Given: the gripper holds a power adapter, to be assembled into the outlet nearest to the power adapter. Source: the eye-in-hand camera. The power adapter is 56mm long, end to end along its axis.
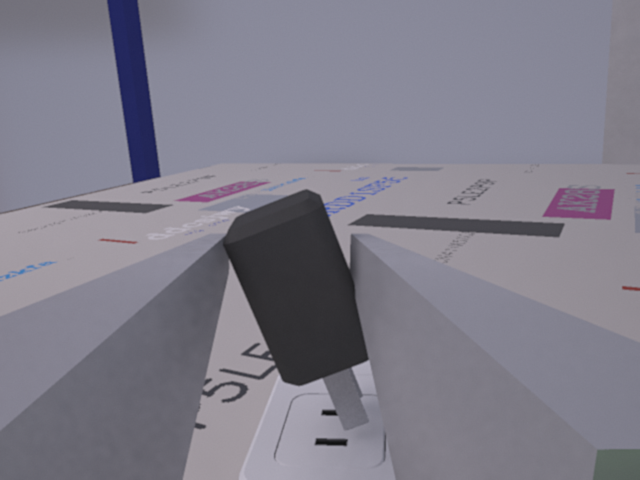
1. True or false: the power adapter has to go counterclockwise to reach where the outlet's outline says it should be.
False.
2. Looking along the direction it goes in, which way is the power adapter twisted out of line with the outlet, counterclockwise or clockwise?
It's twisted 10° counterclockwise out of line.
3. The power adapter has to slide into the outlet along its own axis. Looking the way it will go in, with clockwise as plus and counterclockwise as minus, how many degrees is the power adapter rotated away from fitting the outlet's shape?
-10°
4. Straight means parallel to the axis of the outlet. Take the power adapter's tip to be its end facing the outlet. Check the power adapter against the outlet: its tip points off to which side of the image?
Right
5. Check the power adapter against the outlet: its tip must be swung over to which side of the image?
Left
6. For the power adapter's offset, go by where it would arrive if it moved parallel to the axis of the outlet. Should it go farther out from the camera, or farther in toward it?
Farther in toward the camera, 2.0 mm.
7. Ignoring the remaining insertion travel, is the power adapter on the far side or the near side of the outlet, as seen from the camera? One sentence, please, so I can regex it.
It is on the far side.
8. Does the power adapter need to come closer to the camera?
Yes.
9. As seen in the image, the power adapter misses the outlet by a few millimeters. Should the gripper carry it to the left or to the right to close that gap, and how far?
To the left, 5.3 mm
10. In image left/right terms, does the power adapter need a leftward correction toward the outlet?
Yes
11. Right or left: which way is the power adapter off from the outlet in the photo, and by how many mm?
Right, 5.3 mm
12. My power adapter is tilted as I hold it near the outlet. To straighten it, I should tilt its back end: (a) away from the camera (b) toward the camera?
b
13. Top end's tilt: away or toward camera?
away
